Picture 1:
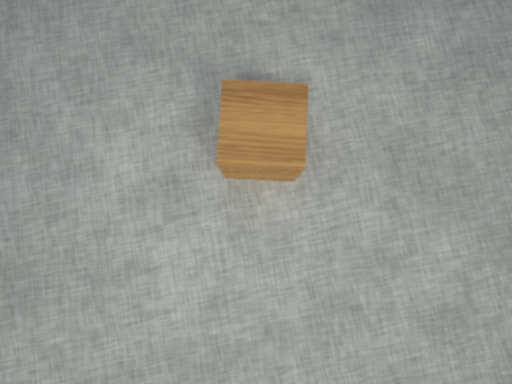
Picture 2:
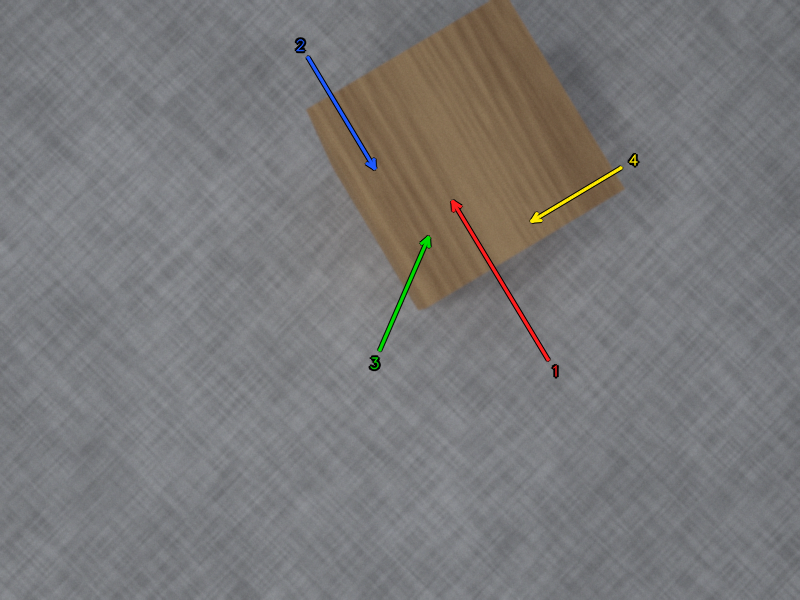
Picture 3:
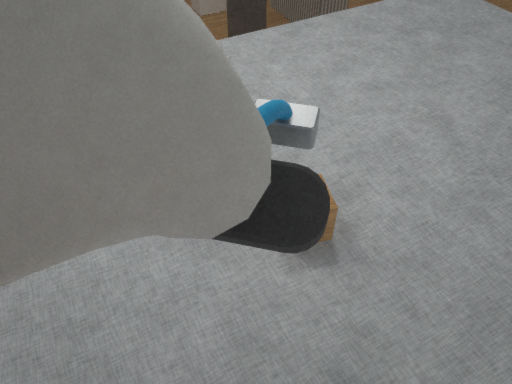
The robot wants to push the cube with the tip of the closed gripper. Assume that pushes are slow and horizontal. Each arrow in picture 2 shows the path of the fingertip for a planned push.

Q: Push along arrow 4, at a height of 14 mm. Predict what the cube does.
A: It slides, and turns clockwise by about 15° (seen from above).
